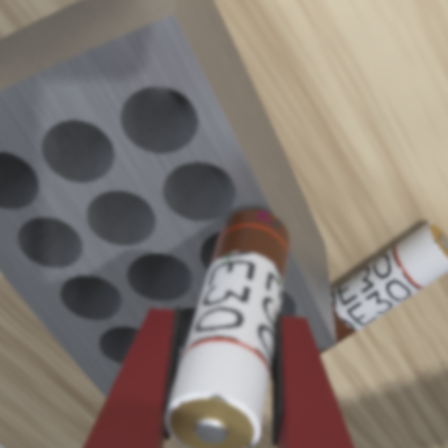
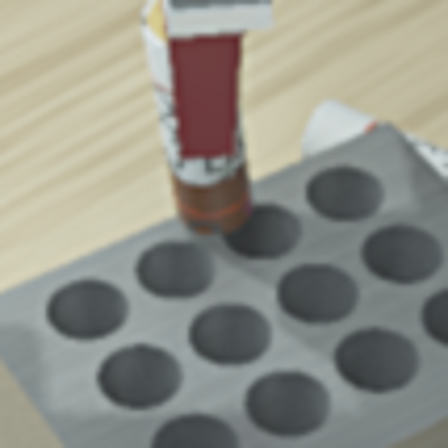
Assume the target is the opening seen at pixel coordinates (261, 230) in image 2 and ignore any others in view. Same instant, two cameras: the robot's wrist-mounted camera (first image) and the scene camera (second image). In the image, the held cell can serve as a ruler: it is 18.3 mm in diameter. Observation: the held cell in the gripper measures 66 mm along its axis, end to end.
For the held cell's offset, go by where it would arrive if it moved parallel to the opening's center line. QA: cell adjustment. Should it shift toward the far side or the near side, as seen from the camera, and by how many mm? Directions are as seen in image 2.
Near side, 4 mm

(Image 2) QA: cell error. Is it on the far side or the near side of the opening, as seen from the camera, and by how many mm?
Far side, 4 mm

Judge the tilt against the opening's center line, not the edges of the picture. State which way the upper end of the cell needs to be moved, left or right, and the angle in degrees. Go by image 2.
Right, 5 degrees

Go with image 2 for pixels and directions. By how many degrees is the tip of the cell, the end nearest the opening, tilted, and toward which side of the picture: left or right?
5° to the right

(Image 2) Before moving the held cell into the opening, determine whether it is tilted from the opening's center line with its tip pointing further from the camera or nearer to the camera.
further

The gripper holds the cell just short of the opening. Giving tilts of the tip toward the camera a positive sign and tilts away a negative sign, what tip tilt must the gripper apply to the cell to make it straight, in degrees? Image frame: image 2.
+8°
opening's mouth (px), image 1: (234, 255)
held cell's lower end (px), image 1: (255, 238)
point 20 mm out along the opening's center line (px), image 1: (232, 307)
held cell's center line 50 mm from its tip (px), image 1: (224, 373)
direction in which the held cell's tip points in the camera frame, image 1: [0.17, -0.54, 0.82]
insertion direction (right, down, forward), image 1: [0.05, -0.64, 0.77]
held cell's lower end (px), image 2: (214, 204)
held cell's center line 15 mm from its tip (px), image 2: (208, 163)
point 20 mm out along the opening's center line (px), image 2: (262, 167)
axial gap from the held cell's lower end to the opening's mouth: 5 mm
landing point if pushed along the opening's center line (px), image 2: (214, 219)
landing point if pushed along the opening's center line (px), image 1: (255, 226)

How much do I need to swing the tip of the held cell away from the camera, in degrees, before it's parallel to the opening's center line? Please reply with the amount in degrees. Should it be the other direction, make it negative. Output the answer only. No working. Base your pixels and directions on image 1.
-6
